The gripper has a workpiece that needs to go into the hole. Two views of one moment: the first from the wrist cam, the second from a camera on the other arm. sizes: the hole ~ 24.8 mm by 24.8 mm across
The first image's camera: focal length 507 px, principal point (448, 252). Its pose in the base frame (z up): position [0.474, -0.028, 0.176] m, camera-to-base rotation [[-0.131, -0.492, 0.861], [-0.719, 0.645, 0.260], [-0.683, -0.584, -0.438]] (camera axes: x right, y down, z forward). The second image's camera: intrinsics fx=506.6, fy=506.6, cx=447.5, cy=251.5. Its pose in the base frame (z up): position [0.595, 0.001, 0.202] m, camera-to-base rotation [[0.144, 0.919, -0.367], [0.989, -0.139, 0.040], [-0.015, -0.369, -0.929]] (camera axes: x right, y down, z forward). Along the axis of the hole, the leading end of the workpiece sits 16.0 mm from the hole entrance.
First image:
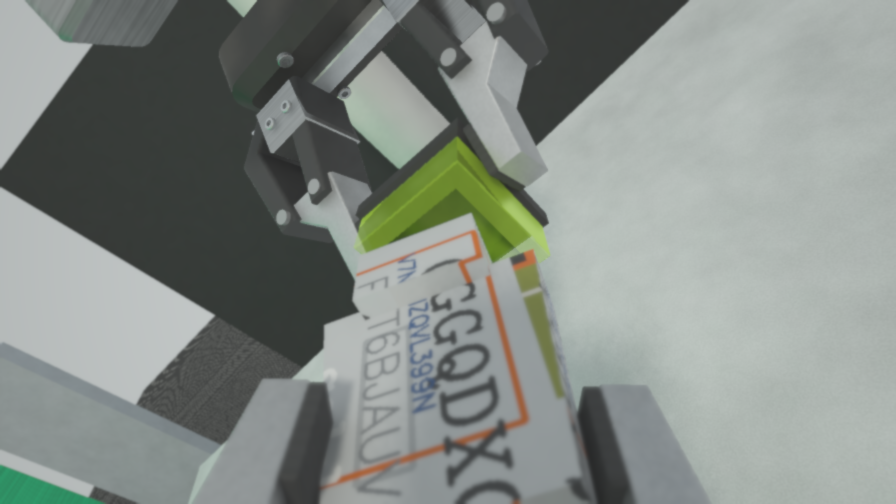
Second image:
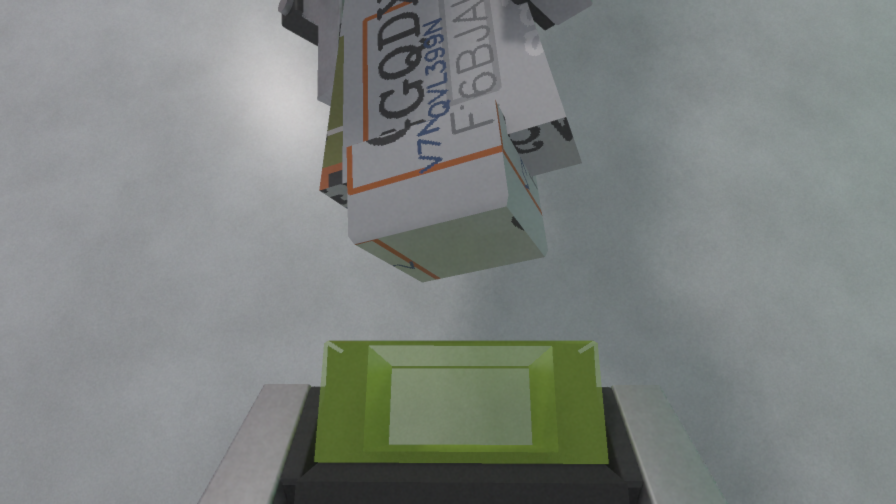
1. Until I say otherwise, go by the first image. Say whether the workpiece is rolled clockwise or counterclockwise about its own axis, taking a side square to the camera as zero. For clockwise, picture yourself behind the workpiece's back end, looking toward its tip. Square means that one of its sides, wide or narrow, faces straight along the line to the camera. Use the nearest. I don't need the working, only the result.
Counterclockwise
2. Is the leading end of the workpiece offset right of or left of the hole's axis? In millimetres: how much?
3.4 mm left
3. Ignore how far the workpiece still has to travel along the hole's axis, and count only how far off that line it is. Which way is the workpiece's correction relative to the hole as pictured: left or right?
Right
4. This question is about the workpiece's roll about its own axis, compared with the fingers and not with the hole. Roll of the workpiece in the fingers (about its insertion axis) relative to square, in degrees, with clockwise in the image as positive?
-21.6°
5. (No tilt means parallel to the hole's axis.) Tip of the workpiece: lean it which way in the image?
Right
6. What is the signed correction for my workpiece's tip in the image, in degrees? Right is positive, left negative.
4.8°
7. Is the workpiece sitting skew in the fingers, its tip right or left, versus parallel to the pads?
Left
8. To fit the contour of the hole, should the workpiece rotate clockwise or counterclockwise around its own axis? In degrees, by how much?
21.3 degrees counterclockwise
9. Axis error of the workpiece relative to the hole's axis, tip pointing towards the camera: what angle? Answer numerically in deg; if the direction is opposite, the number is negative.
-2.4
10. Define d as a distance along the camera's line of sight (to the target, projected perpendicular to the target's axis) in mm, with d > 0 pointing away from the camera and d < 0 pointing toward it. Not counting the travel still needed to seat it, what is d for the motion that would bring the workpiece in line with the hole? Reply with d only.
4.1
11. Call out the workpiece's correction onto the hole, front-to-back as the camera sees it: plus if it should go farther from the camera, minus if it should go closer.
+4.1 mm
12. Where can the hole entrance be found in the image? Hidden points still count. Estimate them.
(452, 252)
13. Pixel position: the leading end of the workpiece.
(436, 277)
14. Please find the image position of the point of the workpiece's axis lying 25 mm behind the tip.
(444, 358)
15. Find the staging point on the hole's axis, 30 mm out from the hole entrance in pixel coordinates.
(451, 337)
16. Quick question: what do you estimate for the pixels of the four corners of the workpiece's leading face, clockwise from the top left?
(363, 254), (468, 213), (504, 299), (409, 332)
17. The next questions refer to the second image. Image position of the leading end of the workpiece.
(457, 251)
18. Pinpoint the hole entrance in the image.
(460, 357)
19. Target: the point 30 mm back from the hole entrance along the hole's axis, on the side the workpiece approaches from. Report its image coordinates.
(459, 186)
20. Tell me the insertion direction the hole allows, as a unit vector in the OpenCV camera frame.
[0.00, 0.95, -0.32]
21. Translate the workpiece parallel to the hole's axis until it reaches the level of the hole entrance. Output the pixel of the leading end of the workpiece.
(457, 352)
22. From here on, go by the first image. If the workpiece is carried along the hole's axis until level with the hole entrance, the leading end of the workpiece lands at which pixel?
(438, 238)
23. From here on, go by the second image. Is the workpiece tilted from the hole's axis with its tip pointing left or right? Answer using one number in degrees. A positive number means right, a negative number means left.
5.1
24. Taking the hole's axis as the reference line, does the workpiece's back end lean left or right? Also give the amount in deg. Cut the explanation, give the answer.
5.1 degrees left
